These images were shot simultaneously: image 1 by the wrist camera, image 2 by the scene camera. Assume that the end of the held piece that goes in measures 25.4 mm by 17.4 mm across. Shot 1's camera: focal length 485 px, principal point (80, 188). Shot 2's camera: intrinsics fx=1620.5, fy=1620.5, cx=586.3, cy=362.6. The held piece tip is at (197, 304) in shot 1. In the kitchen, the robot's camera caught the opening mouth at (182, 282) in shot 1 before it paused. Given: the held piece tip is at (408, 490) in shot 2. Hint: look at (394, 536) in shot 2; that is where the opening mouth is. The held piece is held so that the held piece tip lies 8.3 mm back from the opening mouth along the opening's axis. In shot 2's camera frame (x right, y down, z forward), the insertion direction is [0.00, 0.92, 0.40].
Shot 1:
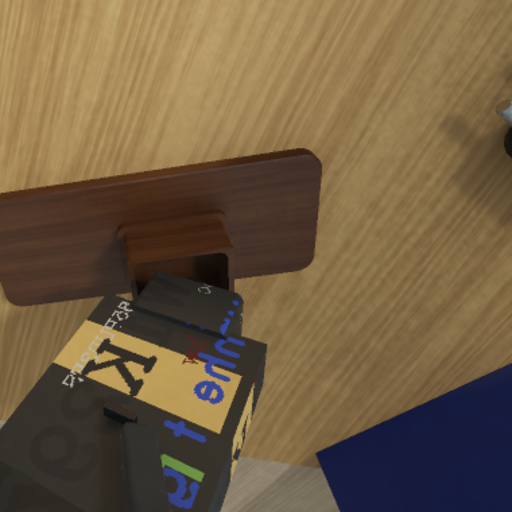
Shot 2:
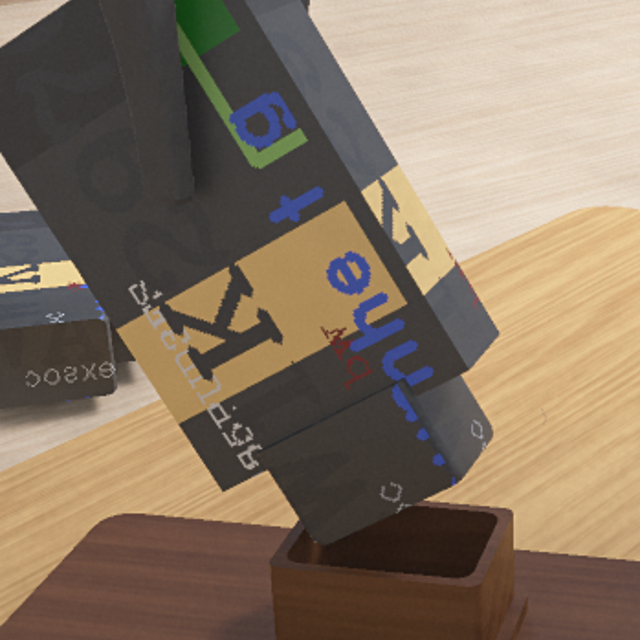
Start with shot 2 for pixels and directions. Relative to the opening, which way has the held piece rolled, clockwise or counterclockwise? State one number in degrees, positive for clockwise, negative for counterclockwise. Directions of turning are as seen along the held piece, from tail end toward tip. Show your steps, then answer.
Across its tip, its midline runs from (341, 521) to (478, 457)
Matched to the opening, that would run from (340, 523) to (479, 455)
So it's rolled about 3° clockwise
So: 3
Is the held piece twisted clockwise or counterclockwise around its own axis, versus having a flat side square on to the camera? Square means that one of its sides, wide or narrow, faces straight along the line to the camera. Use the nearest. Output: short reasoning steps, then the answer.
Across its tip, its midline runs from (341, 521) to (478, 457)
Square to the camera, that would run from (334, 537) to (481, 444)
So it's rolled about 31° clockwise
So: Clockwise
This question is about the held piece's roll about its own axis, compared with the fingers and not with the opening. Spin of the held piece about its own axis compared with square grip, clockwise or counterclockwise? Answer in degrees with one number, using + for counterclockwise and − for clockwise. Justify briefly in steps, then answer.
Across its tip, its midline runs from (341, 521) to (478, 457)
Square in the fingers, that would run from (354, 508) to (466, 471)
So it's rolled about 19° counterclockwise
So: 19
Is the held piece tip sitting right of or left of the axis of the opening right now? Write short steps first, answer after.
Tip at (408, 490), opening at (394, 536)
Gap along the axis ≈ 8.3 mm
Pushed straight in, it lands at (411, 542)
Its miss has a component of 16.1 px right
Scale that way ≈ 7.08 px/mm
Offset = 16.1 / 7.08 = 2.3 mm
So: Right
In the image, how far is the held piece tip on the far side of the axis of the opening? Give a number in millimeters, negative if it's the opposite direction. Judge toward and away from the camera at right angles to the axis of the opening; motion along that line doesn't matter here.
-1.9
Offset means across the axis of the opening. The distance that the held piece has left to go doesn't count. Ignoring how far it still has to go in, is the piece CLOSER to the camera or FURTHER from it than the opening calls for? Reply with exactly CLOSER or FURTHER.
CLOSER
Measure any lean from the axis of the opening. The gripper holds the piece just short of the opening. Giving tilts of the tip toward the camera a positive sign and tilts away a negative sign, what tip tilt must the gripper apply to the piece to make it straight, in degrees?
-14°
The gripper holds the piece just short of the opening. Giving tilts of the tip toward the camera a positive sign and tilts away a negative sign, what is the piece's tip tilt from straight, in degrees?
+14°
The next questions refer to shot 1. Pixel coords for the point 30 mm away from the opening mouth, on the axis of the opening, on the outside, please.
(204, 367)
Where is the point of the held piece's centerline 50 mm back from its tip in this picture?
(113, 458)
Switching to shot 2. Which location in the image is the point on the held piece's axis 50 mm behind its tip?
(214, 180)
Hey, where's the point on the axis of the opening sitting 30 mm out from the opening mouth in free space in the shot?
(384, 343)
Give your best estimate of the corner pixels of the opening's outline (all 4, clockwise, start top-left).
(325, 497), (501, 513), (470, 580), (281, 561)
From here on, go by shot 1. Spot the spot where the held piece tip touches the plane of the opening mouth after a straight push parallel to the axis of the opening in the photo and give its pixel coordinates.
(191, 284)
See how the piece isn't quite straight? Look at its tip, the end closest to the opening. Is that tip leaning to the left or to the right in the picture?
Right
